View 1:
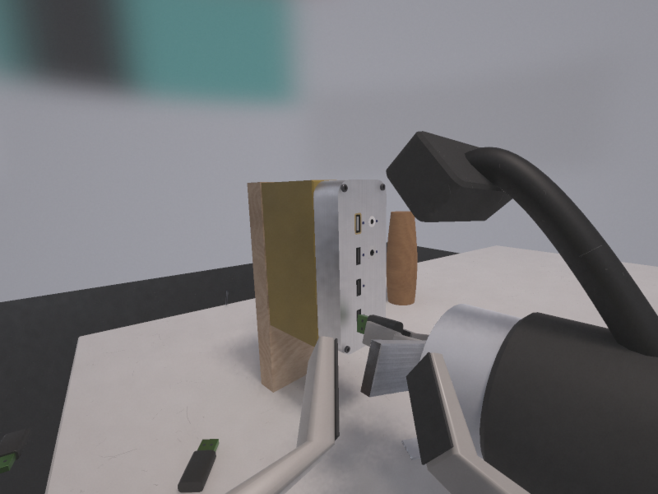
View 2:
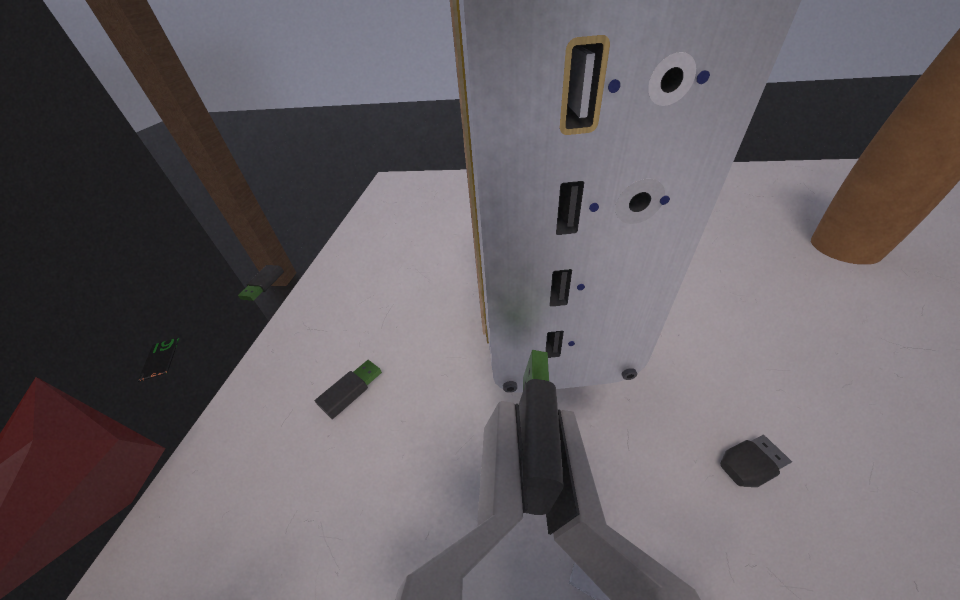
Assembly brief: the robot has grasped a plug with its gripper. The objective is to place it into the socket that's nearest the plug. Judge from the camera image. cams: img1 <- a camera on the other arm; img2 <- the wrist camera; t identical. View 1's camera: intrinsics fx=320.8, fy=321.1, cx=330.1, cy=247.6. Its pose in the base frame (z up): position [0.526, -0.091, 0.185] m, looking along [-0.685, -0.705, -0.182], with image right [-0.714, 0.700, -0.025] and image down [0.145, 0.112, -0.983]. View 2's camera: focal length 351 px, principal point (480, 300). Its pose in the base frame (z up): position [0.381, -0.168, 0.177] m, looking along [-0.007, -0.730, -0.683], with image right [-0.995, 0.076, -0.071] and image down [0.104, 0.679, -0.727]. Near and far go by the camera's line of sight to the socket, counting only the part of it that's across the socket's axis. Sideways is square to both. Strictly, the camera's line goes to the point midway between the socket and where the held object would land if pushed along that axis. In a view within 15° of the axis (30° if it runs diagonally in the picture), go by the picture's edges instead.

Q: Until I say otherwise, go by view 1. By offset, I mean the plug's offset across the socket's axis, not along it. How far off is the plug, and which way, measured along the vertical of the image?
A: 3.4 mm toward the bottom

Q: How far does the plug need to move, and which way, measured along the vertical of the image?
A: 3.4 mm toward the top

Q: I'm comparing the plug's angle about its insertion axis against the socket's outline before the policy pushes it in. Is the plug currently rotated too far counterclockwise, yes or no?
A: No.

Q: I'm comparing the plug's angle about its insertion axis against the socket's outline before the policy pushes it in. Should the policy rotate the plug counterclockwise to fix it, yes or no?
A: Yes.

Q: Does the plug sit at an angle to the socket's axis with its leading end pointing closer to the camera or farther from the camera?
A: Farther

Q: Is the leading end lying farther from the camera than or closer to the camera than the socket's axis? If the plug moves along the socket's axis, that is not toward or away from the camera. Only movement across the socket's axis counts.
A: Closer

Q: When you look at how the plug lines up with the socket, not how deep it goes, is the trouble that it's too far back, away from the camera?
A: No

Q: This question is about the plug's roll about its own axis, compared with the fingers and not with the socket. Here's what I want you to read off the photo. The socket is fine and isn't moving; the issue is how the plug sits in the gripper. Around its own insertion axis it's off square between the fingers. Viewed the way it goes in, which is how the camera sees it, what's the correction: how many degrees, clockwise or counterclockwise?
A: 7 degrees clockwise
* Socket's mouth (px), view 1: (358, 317)
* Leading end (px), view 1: (359, 323)
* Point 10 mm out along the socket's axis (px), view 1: (369, 321)
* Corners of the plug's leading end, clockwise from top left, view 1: (357, 314), (362, 314), (361, 331), (356, 331)
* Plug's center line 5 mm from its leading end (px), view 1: (364, 324)
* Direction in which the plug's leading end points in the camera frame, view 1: [-0.55, 0.00, 0.83]
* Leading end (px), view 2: (534, 364)
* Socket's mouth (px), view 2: (554, 344)
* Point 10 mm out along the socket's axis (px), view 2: (562, 372)
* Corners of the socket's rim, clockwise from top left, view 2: (547, 332), (564, 330), (560, 356), (544, 358)
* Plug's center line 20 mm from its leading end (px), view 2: (536, 424)
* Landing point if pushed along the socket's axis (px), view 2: (530, 347)
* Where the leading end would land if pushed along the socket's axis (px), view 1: (352, 320)

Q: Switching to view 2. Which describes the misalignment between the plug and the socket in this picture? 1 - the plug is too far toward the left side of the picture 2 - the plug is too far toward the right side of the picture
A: 1

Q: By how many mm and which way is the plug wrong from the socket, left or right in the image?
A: 6.9 mm left
